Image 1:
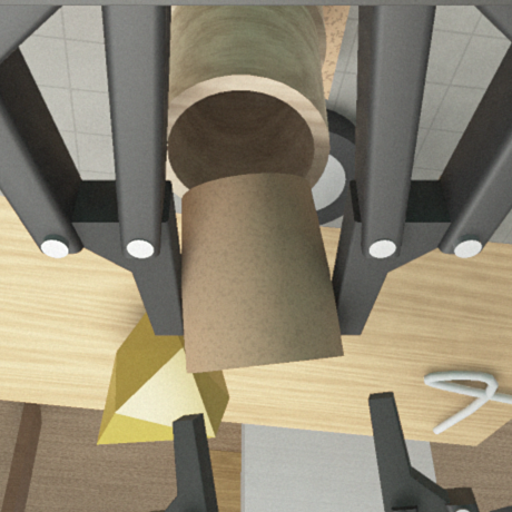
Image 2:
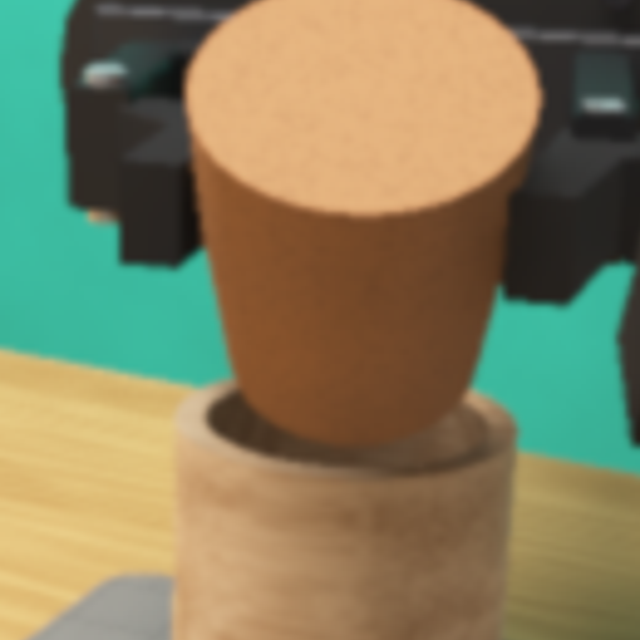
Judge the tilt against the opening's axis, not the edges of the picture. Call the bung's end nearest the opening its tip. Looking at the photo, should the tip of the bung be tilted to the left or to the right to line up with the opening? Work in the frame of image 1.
To the right.
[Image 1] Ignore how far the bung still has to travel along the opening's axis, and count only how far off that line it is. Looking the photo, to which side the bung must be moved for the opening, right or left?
Left
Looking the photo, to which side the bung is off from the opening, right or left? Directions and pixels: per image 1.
Right
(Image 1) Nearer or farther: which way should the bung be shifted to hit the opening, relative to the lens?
Nearer
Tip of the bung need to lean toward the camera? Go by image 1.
No
